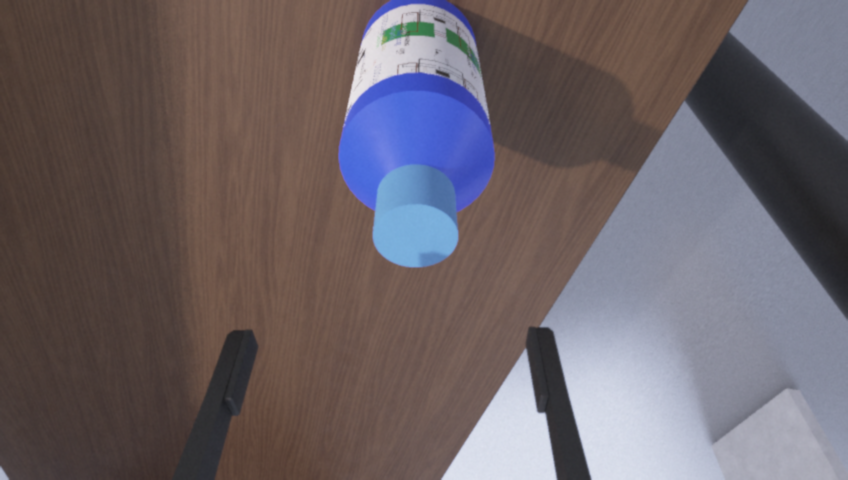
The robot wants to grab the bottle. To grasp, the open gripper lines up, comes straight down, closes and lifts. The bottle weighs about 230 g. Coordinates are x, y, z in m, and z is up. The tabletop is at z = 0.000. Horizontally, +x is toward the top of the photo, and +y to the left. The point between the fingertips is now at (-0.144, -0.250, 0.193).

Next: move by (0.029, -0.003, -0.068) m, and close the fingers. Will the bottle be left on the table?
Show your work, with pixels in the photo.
Open fingertips: (296, 98) and (516, 95)
Their height above the table: 0.125 m
Way in: clear.
Between the pads: nothing. They close 0.023 m to the side of it.
Answer: Yes.

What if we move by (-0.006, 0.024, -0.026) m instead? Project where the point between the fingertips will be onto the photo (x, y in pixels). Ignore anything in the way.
(313, 276)

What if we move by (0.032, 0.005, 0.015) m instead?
(350, 294)
